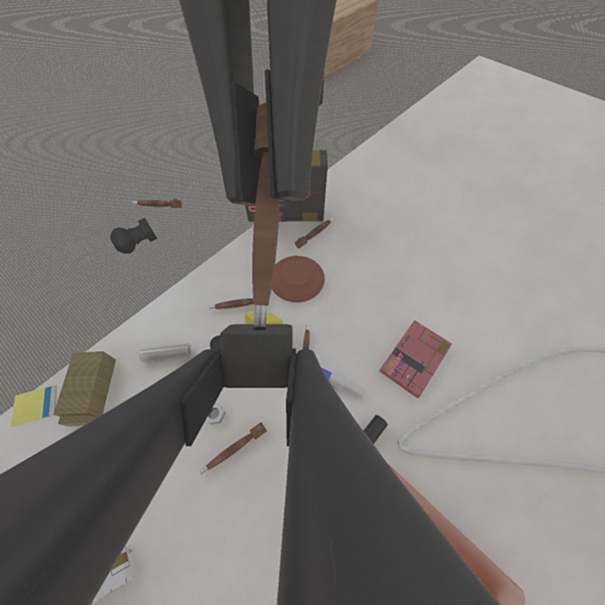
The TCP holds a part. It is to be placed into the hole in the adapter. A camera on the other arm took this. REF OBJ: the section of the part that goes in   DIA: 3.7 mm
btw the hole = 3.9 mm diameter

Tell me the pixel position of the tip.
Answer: (259, 326)

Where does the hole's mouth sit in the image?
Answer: (259, 328)

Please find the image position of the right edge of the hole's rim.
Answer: (265, 328)

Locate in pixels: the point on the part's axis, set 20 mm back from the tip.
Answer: (264, 260)

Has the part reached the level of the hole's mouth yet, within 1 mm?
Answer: Yes

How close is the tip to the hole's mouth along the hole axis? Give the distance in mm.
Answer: 0.4 mm

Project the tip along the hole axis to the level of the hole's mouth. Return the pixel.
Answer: (259, 327)

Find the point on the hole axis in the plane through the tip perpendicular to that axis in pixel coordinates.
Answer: (259, 327)

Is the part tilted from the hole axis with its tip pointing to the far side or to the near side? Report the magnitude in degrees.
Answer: Near side, 7°

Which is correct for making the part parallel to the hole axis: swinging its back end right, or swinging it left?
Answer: Left

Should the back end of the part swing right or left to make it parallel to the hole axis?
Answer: Left

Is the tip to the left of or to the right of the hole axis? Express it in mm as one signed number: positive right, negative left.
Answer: 0.1
